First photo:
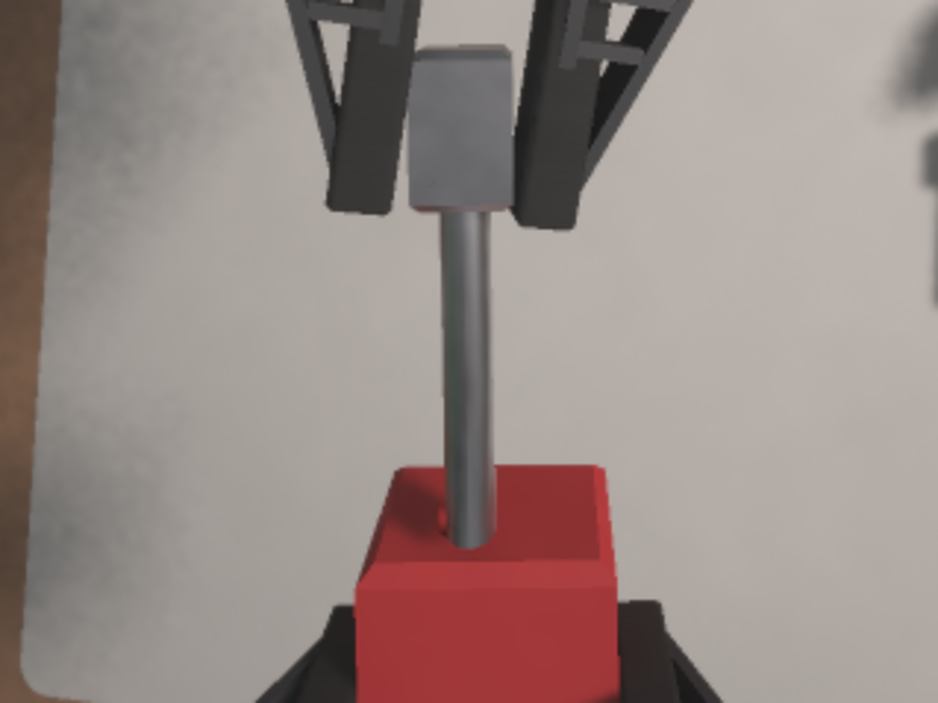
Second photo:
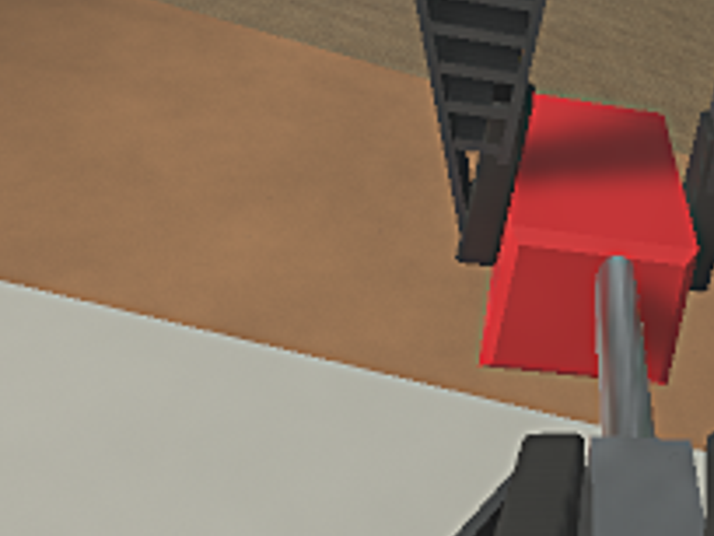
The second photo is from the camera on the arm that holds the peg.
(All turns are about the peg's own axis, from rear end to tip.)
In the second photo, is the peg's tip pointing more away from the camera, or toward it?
away
